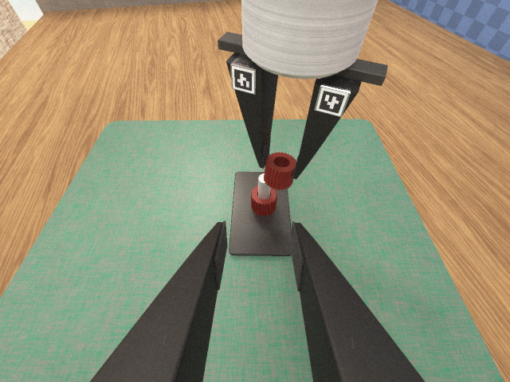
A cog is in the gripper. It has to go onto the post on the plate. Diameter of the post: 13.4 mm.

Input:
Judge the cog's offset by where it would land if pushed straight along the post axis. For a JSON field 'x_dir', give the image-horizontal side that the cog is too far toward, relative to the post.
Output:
right
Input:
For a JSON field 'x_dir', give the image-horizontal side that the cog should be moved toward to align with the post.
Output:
left
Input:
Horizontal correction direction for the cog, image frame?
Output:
left
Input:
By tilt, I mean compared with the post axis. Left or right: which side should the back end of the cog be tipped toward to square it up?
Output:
Left
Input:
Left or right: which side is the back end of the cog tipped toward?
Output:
Right
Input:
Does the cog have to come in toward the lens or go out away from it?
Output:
out
